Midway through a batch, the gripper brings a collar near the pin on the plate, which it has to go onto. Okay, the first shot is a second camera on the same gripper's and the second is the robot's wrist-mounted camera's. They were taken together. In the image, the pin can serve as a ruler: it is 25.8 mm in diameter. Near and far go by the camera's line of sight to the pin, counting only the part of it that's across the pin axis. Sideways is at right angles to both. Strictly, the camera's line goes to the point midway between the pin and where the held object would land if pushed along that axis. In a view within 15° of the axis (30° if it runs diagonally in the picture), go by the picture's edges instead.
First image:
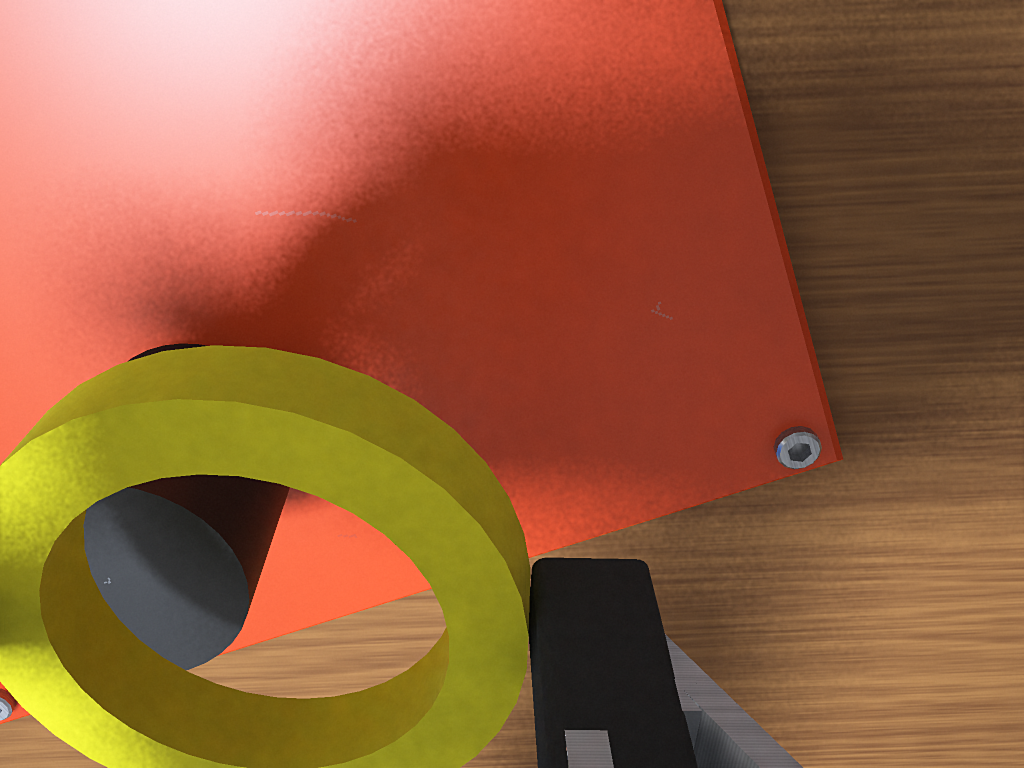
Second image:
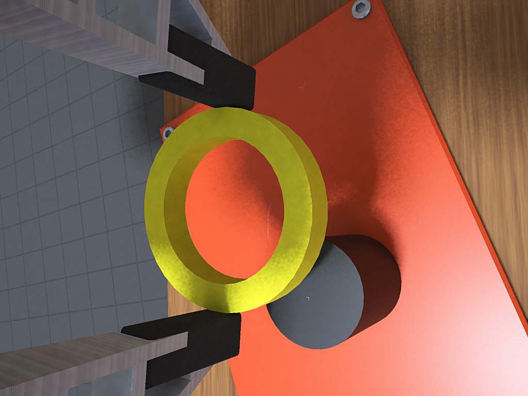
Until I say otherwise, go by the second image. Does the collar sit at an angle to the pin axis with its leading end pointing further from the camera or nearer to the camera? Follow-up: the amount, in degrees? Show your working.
If it were straight, the collar would be seen about 35° from end-on
It's seen about 34° from end-on
Its tail end leans 35 - 34 = 1° nearer to the camera, so its leading end points further from the camera
Answer: 1° further
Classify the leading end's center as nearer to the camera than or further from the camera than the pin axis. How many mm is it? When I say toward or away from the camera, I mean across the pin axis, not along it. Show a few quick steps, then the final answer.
The second image: leading end at (239, 209), pin at (310, 292)
The first image: leading end at (272, 571), pin at (121, 586)
Let g be the gap along the axis, d the offset away from the second image's camera, and s the offset downward in the second image
s ≈ -20.9 mm
In the second image it looks 10.0 mm out along the axis: 0.46 g + 0.87 d + 0.18 s = 10.0
In the first image it looks -5.6 mm out along the axis: 0.73 g - 0.54 d + 0.43 s = -5.6
Solving: g = 11.7 mm, d = 9.6 mm
Answer: 9.6 mm further
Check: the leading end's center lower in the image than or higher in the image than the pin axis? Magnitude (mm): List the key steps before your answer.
Leading end at (239, 209), pin at (310, 292)
Gap along the axis ≈ 11.8 mm
Pushed straight on, it lands at (266, 209)
Its miss has a component of 87.5 px toward the top of the picture
Scale that way ≈ 4.18 px/mm
Offset = 87.5 / 4.18 = 20.9 mm
Answer: 20.9 mm higher
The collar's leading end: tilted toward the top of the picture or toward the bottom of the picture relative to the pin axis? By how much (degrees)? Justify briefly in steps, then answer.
Leading end at (239, 209)
10 mm back along its center line: (212, 210)
If it were straight, that would be at (211, 208)
The difference has a component of 2.4 px toward the bottom of the picture
At about 4.75 px/mm, that's 2.4 / 4.75 = 0.5 mm
Its tail end leans asin(0.5 / 10) = 3° that way, so its leading end points toward the top of the picture
Answer: 3° up
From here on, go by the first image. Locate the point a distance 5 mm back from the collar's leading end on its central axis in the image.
(256, 613)
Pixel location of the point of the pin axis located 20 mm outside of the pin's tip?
(35, 751)
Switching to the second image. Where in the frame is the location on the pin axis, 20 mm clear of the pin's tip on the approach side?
(265, 306)
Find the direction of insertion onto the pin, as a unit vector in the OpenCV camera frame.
[0.53, 0.04, 0.85]
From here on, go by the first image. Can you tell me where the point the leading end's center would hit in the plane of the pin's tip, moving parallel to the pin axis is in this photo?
(298, 488)
